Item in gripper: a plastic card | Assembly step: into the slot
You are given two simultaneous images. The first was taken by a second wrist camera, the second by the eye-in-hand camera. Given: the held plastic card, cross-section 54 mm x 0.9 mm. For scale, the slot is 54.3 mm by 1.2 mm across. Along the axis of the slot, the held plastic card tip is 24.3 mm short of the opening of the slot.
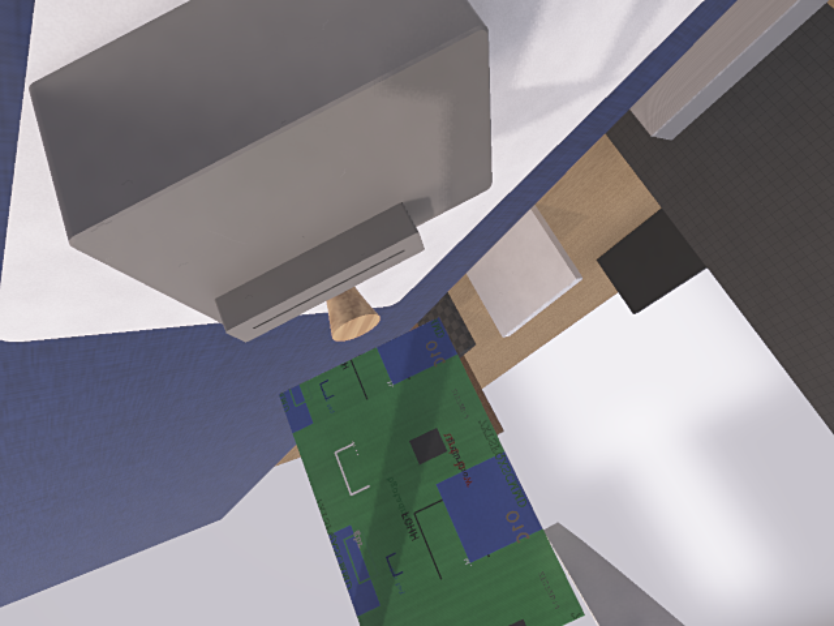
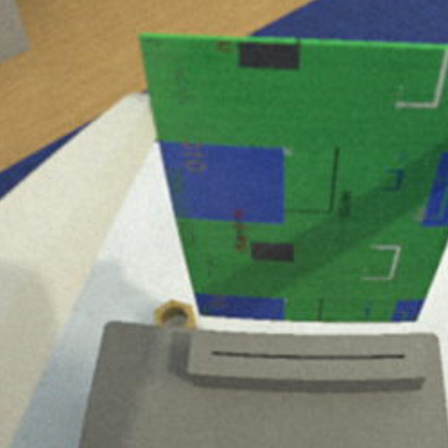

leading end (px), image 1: [358, 355]
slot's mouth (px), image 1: [328, 289]
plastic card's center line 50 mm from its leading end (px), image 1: [427, 518]
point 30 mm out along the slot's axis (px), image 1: [366, 372]
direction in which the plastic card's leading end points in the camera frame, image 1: [-0.41, -0.86, 0.32]
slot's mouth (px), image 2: [308, 357]
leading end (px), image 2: [308, 321]
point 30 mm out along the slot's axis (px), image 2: [308, 311]
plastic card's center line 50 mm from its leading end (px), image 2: [316, 201]
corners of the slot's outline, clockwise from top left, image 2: [215, 351], [400, 354], [400, 358], [215, 355]
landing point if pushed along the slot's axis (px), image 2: [308, 357]
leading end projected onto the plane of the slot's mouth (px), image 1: [328, 289]
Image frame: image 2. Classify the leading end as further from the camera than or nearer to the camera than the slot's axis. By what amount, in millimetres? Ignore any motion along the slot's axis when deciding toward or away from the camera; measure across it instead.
0.0 mm
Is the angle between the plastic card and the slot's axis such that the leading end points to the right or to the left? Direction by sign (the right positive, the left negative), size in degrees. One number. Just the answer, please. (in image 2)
-2
